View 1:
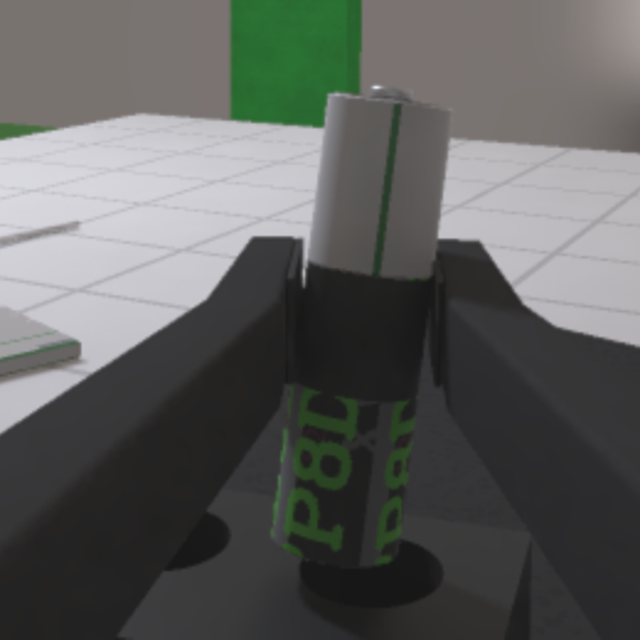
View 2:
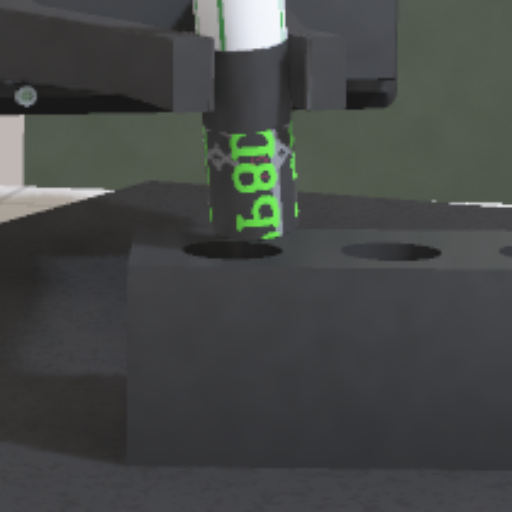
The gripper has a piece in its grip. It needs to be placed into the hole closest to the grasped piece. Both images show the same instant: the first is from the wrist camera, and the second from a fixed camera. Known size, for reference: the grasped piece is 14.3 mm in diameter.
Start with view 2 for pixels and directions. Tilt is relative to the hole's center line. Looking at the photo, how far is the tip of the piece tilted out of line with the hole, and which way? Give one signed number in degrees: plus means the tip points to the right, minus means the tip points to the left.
4°
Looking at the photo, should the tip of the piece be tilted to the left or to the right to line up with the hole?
To the left.
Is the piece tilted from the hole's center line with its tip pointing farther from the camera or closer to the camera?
Farther
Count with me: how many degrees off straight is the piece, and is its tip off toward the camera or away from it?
9 degrees, away from the camera.
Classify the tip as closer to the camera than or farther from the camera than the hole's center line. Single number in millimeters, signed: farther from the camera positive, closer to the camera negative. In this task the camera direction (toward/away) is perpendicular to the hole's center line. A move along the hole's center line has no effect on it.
2
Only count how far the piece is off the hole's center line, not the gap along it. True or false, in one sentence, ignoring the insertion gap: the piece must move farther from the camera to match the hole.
False, it must not move farther from the camera.
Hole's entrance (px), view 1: (371, 569)
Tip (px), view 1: (334, 544)
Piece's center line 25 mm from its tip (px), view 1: (363, 320)
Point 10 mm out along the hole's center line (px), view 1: (372, 483)
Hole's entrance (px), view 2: (231, 250)
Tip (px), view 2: (254, 227)
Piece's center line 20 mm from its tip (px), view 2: (246, 108)
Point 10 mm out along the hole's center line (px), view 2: (232, 188)
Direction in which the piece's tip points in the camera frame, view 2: [0.08, 0.98, 0.18]
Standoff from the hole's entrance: 3 mm
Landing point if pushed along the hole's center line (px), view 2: (254, 247)
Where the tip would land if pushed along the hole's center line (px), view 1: (334, 572)
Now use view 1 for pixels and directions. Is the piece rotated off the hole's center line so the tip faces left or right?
Left
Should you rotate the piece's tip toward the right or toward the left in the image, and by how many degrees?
Toward the right, 7°
